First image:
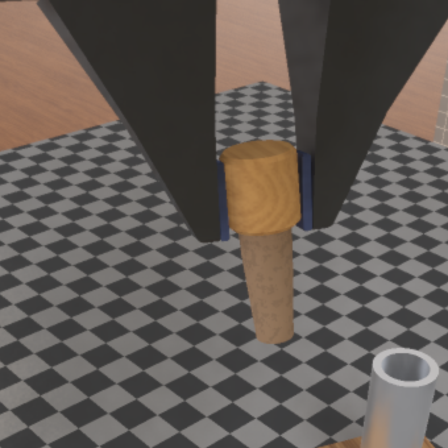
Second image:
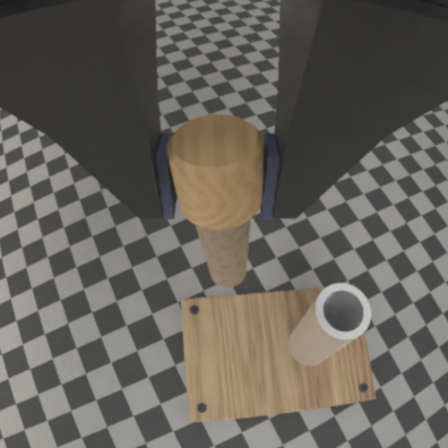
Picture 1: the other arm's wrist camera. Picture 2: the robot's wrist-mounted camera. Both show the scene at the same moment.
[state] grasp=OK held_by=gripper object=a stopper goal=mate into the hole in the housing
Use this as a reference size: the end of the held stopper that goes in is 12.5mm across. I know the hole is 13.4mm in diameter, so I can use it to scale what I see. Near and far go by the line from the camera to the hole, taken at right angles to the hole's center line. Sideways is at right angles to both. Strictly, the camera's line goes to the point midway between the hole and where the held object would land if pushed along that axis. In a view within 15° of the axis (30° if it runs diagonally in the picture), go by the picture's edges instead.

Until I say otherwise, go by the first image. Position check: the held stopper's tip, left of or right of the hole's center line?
left
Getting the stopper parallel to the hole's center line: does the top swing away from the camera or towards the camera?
towards
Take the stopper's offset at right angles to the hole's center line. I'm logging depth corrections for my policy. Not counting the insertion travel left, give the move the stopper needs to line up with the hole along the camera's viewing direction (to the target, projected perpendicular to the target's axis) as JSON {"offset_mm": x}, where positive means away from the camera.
{"offset_mm": 8.3}
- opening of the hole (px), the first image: [405, 366]
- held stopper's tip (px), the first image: [275, 335]
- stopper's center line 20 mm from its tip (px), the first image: [267, 260]
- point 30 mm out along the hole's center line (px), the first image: [424, 266]
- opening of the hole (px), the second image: [343, 310]
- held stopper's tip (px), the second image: [228, 271]
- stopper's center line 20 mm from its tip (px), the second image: [223, 226]
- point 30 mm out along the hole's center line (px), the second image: [381, 271]
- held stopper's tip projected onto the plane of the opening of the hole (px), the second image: [227, 287]
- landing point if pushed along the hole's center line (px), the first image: [273, 371]
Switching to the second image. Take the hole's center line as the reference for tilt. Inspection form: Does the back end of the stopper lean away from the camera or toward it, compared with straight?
The back end leans 5° away from the camera.
